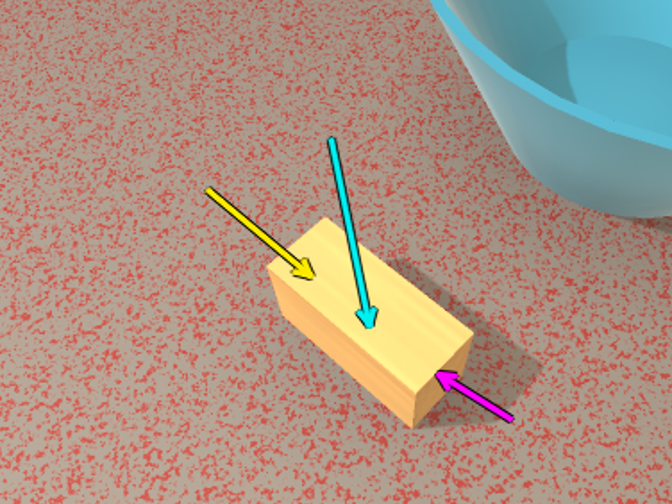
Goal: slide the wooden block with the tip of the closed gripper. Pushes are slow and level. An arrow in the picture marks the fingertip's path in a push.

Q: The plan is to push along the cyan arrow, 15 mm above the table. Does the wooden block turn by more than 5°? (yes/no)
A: yes
